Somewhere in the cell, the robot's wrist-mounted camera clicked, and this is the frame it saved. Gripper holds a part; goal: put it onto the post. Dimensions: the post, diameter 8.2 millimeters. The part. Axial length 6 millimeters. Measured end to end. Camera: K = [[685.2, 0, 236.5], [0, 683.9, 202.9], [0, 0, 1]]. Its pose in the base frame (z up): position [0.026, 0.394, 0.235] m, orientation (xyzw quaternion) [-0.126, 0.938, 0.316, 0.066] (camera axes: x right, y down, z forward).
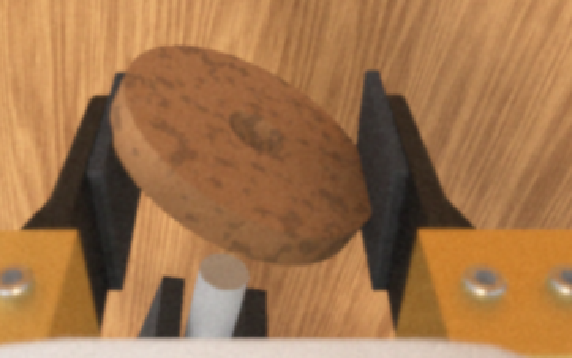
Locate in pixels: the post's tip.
x=224, y=271

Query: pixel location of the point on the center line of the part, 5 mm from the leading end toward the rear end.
x=253, y=136

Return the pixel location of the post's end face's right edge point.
x=248, y=277

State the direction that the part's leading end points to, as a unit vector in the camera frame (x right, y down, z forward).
[-0.45, 0.69, 0.57]

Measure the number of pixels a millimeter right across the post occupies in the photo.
6.2

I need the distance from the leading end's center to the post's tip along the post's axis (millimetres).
21

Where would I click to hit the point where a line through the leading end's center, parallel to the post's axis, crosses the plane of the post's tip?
x=213, y=260

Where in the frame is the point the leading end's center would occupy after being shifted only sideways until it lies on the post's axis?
x=249, y=172

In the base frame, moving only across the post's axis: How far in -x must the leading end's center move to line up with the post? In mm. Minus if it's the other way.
2

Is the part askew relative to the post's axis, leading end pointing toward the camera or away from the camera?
toward

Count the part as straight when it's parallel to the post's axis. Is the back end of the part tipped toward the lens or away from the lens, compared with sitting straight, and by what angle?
Away from the lens, 3°

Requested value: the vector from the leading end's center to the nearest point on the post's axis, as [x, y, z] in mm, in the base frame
[-2.2, 0.0, 1.7]

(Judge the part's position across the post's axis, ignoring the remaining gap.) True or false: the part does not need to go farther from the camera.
True

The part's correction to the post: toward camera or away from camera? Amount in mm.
Toward camera, 2 mm.

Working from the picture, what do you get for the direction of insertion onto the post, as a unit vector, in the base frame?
[0.00, 1.00, -0.03]

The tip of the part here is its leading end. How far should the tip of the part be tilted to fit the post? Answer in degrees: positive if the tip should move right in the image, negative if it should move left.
+16°

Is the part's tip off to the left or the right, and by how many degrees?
The left, 16°
